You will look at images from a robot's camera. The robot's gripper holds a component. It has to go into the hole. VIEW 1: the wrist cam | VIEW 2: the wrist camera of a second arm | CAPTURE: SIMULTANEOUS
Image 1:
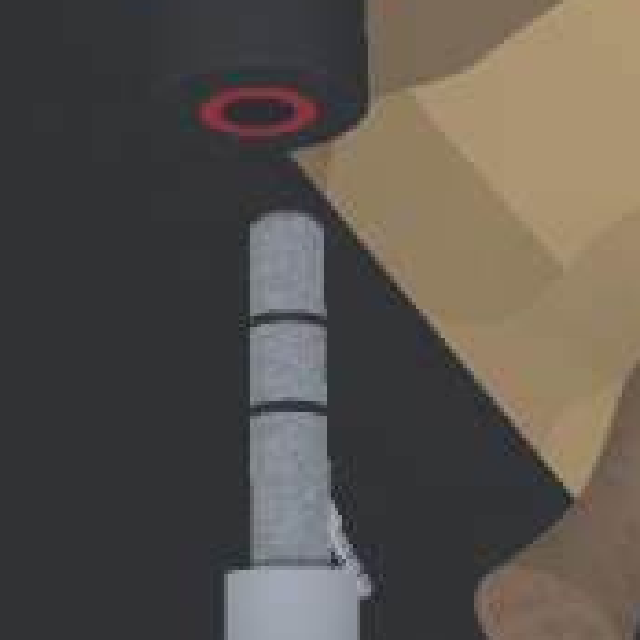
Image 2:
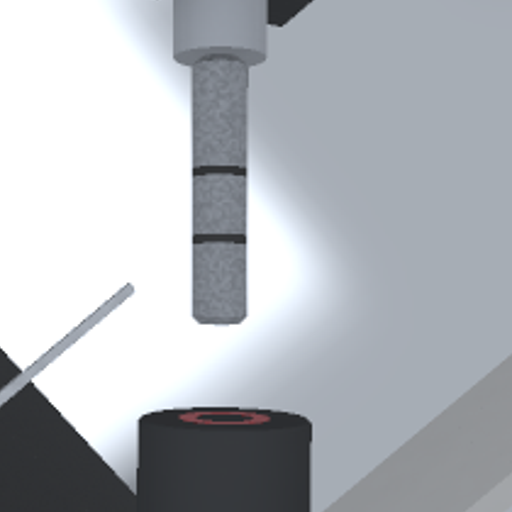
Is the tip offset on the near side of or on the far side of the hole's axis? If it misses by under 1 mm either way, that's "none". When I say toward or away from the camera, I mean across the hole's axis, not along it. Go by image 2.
near side

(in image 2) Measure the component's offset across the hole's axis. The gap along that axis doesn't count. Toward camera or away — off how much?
2.8 mm toward the camera.

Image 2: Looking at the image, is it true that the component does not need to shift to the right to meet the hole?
No

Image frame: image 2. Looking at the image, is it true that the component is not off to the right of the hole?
Yes

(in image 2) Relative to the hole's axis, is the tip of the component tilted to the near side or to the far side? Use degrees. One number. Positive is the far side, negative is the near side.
-1
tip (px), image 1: (285, 219)
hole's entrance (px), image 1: (258, 112)
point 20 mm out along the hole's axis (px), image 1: (260, 326)
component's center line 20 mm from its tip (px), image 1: (289, 449)
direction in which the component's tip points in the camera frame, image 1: [-0.01, -0.95, 0.32]
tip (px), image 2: (219, 324)
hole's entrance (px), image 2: (224, 418)
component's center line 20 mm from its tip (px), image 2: (219, 147)
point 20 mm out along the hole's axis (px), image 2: (226, 244)
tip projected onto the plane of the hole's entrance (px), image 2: (217, 421)
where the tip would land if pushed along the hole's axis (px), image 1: (283, 104)

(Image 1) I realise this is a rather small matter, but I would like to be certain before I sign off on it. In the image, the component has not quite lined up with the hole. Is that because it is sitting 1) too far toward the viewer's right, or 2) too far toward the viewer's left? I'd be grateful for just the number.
1

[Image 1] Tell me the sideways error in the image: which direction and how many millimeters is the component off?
Right, 2.3 mm
